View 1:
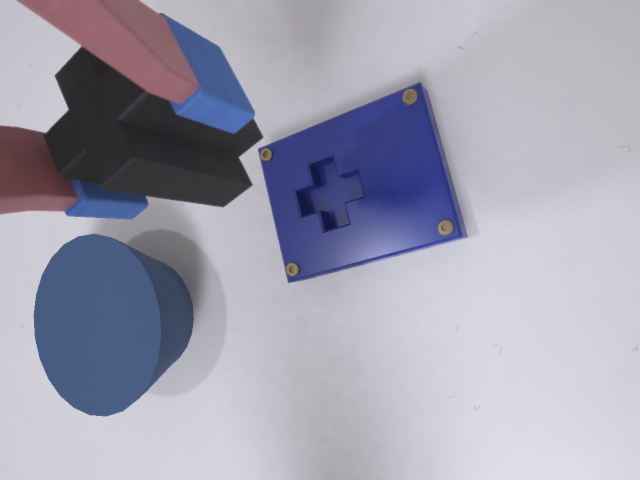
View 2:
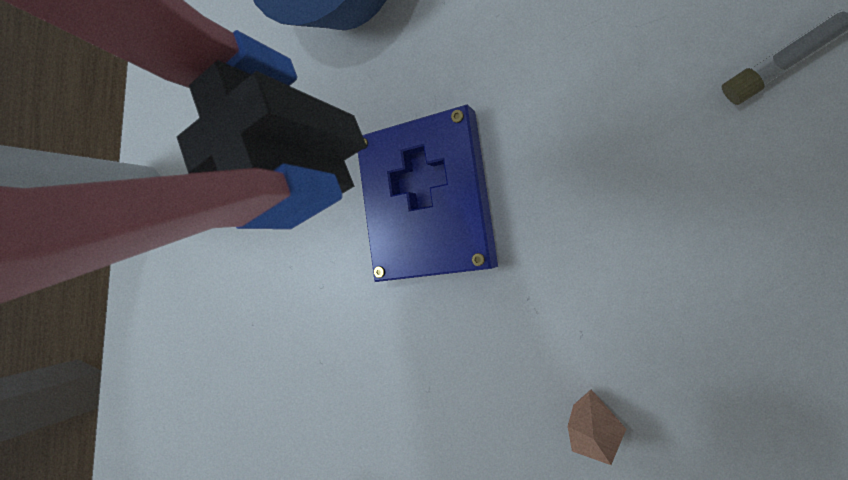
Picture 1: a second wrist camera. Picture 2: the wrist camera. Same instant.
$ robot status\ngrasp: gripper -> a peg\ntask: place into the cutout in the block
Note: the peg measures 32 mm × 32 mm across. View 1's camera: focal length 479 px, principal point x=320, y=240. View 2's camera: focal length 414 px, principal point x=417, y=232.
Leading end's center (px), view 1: x=217, y=152
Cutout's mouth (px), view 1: x=327, y=193
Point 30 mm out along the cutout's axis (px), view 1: x=297, y=185
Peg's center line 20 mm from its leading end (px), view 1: x=171, y=138
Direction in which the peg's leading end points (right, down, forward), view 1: [0.43, 0.03, 0.90]
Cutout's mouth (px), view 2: x=416, y=177
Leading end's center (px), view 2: x=326, y=154
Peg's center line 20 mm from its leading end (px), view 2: x=286, y=143
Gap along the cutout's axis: 83 mm
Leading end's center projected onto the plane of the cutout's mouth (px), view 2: x=423, y=180
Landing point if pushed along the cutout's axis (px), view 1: x=329, y=184
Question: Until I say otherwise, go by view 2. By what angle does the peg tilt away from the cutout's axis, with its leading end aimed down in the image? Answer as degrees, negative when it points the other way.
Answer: 0
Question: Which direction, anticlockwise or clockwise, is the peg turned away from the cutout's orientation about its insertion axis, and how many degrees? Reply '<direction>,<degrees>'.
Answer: anticlockwise,16
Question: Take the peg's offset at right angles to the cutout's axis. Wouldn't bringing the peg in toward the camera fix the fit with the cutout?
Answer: No
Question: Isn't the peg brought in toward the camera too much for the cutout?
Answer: Yes
